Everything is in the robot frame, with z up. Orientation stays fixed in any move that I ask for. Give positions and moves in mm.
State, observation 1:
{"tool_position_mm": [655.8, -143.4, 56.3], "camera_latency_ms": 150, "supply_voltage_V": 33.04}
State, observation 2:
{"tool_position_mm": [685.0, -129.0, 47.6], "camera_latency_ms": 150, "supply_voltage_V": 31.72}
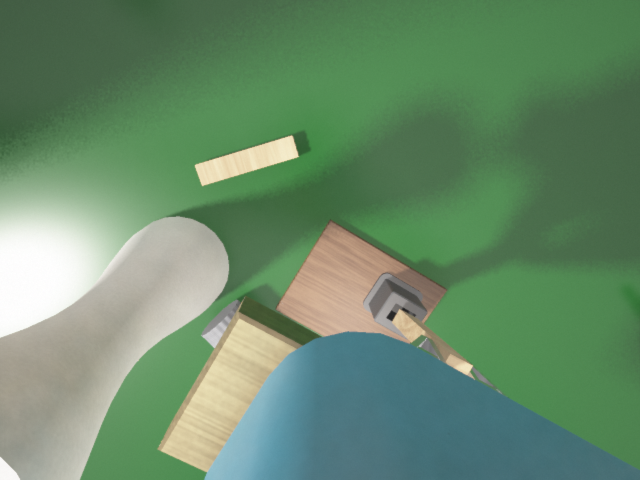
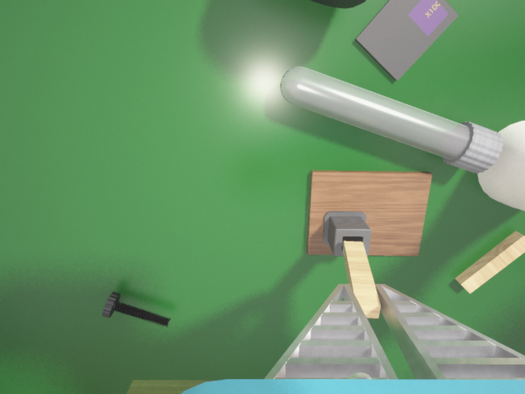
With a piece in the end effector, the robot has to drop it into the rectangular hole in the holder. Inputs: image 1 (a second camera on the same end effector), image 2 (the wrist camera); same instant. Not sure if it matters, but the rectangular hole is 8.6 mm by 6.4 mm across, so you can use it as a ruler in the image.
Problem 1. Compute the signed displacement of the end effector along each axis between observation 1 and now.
[29.2, 14.4, -8.7]

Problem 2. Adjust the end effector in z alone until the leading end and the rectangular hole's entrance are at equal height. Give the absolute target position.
[685.0, -129.0, 44.7]
